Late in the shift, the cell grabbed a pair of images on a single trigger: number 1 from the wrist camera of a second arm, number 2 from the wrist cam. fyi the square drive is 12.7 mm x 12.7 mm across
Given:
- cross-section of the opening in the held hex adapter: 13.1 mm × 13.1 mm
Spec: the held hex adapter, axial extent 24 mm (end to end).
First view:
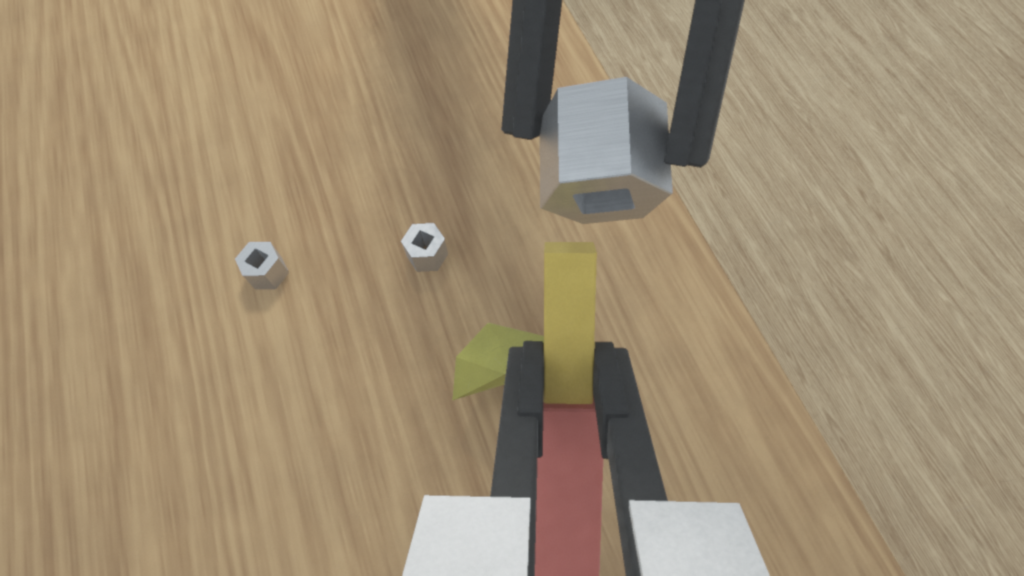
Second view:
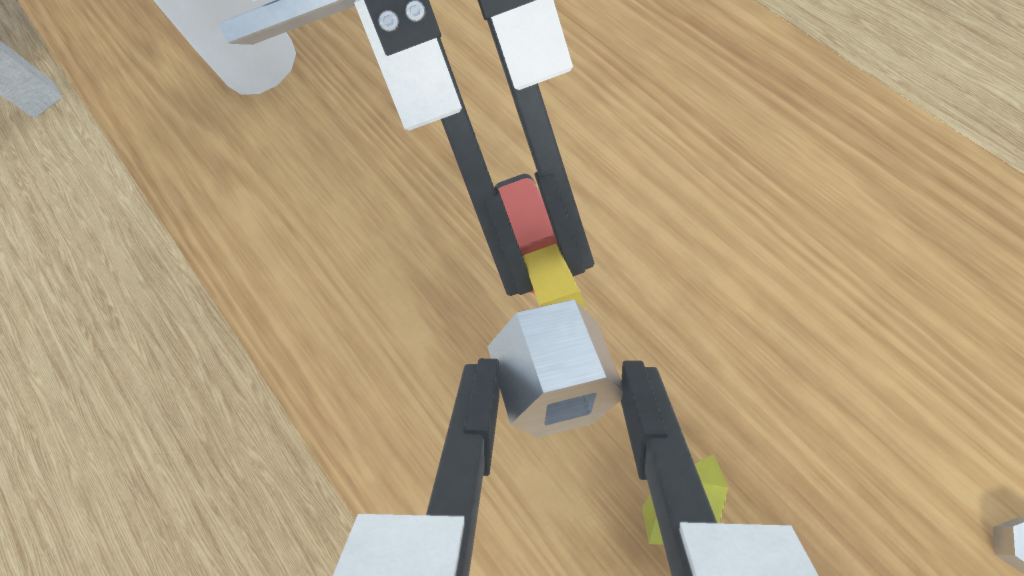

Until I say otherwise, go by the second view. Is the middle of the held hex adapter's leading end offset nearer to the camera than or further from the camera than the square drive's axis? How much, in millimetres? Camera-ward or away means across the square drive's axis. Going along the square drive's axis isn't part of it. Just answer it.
Nearer, 4 mm
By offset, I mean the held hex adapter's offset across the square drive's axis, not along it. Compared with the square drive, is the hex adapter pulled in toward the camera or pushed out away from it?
Pulled in
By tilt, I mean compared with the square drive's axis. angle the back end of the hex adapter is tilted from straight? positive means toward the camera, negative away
-31°
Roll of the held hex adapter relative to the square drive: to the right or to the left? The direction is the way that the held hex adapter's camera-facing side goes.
Right
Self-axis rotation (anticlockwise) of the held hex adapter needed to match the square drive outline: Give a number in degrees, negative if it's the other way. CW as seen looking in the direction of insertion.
14
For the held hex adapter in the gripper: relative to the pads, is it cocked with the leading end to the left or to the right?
Left
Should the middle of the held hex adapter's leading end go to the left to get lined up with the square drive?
No
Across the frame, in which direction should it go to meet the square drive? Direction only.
right
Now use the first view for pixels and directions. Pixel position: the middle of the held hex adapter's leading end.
(604, 201)
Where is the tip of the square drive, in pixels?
(569, 247)
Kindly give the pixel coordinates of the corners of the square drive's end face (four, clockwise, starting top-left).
(544, 241), (593, 241), (597, 253), (544, 253)
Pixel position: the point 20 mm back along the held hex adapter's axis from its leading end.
(601, 126)
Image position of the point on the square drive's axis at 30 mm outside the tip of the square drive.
(571, 123)
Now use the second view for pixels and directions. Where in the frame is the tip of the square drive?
(565, 315)
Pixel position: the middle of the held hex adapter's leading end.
(542, 332)
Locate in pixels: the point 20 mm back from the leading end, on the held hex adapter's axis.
(565, 396)
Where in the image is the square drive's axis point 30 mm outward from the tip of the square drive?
(587, 368)
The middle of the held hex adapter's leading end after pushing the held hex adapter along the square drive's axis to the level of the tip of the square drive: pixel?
(536, 313)
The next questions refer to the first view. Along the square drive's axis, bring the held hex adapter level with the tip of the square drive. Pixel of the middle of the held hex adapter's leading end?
(602, 250)
